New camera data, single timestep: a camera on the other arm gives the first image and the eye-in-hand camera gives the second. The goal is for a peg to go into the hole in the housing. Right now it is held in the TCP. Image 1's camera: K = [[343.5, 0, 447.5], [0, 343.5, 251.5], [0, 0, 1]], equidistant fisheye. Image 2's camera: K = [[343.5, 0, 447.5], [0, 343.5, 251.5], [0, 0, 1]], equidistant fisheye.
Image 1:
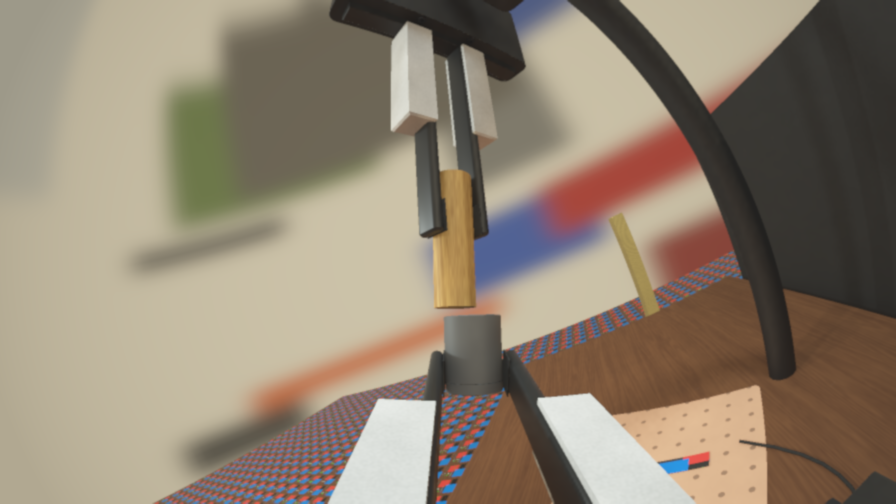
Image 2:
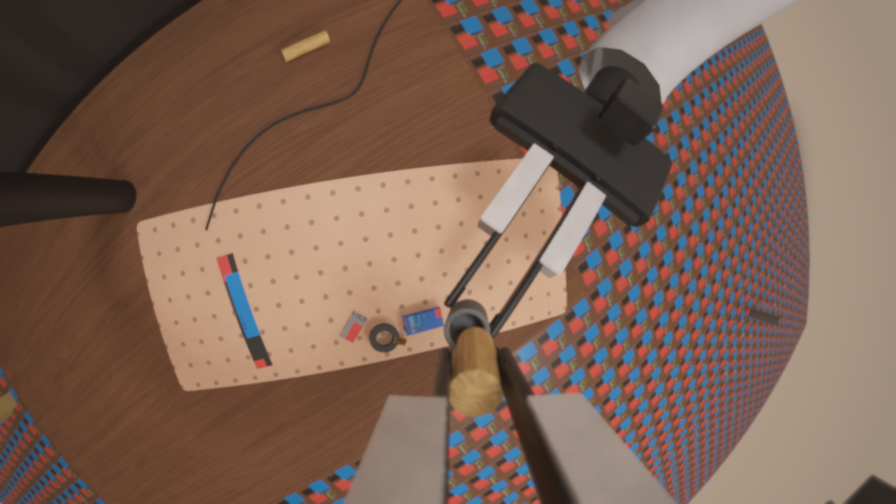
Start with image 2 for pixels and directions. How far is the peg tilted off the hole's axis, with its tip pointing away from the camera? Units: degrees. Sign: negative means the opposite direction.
0
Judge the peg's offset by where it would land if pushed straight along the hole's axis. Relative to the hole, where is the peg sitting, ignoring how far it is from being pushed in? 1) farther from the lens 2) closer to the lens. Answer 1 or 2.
1
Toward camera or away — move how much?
5.8 mm toward the camera.
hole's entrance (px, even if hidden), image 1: (472, 316)
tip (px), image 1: (455, 307)
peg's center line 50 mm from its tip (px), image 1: (452, 198)
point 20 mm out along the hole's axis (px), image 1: (470, 269)
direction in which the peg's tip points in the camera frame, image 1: [0.02, 0.97, -0.24]
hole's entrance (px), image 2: (466, 331)
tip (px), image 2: (475, 344)
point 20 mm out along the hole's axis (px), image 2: (465, 341)
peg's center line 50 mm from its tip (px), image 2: (475, 382)
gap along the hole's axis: 3.9 mm
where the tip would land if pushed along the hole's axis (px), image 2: (475, 342)
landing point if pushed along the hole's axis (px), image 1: (455, 316)
